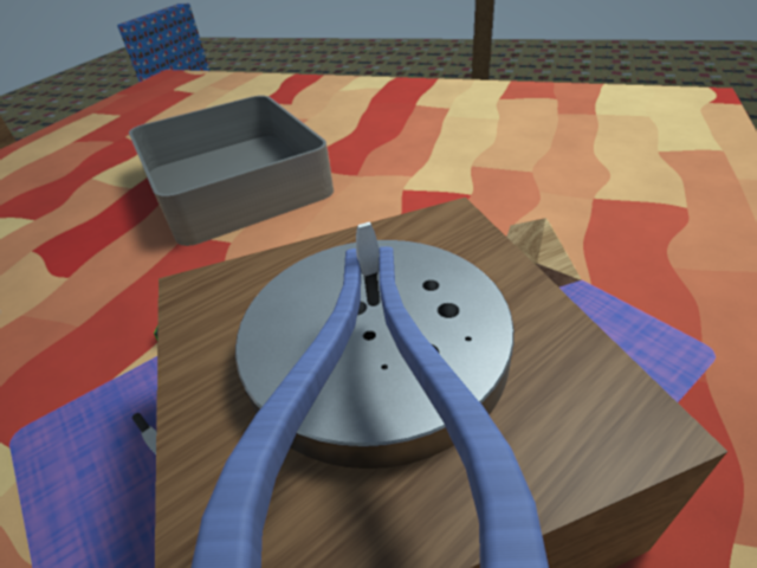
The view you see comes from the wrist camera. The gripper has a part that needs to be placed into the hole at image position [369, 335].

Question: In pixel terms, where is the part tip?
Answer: (373,301)
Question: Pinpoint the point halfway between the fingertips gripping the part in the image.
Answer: (370,254)
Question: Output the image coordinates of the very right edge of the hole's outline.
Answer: (376,334)
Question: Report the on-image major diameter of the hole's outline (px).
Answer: 14 px
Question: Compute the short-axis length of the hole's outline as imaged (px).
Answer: 10 px
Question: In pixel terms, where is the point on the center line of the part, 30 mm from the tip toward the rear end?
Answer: (365,230)
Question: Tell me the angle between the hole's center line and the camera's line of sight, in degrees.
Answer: 43°
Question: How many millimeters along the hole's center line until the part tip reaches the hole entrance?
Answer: 10.6 mm
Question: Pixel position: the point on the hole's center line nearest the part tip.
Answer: (366,313)
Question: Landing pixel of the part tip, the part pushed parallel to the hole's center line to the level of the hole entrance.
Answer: (376,323)
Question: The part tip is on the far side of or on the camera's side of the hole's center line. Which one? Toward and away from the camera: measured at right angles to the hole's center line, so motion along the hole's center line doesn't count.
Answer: Far side
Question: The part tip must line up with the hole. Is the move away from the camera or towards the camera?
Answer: Towards
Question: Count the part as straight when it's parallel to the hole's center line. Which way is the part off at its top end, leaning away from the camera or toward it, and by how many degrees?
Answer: Toward the camera, 2°
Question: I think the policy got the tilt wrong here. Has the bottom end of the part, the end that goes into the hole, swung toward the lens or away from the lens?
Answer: away
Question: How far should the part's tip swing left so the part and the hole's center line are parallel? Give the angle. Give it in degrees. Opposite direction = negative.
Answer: 0
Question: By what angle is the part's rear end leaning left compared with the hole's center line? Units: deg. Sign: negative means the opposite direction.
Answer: 0
